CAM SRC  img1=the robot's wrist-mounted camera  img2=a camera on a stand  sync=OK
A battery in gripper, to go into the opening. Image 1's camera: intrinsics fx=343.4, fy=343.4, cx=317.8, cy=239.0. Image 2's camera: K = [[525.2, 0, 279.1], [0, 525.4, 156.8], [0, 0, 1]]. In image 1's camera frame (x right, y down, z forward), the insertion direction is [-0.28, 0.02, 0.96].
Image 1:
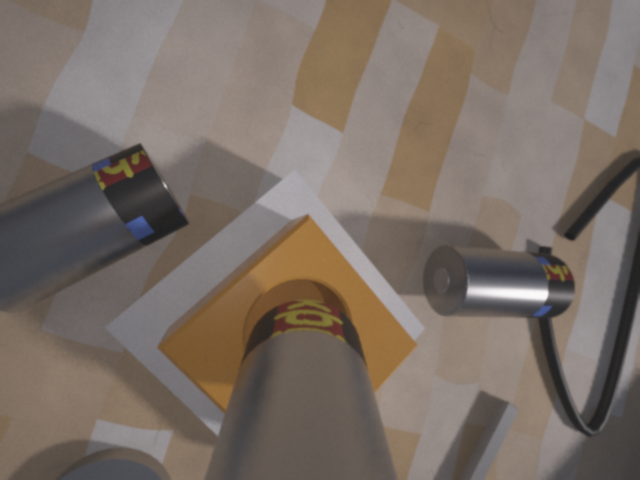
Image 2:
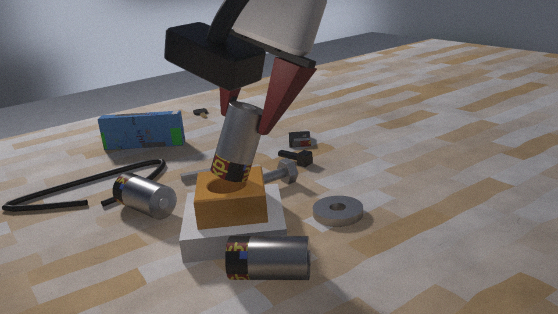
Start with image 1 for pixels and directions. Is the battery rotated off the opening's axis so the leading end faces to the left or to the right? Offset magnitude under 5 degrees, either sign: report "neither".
Right
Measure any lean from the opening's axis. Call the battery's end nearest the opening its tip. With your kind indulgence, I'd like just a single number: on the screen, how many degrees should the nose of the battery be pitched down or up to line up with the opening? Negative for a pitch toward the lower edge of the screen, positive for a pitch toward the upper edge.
-16°
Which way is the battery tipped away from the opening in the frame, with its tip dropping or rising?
rising
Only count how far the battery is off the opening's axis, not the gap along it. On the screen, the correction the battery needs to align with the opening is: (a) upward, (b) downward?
(a) upward
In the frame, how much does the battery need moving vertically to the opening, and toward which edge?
3 mm, toward the top edge
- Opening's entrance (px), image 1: (300, 332)
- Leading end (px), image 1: (304, 351)
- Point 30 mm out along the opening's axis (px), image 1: (330, 364)
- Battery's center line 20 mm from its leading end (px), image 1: (303, 400)
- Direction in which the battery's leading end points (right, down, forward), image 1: [-0.03, -0.26, 0.97]
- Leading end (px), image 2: (228, 174)
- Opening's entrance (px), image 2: (226, 184)
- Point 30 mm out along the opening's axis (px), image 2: (222, 152)
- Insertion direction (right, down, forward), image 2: [0.07, 0.92, 0.38]
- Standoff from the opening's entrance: 8 mm
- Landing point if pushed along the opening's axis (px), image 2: (230, 183)
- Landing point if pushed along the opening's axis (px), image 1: (297, 343)
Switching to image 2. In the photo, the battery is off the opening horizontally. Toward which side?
The right side
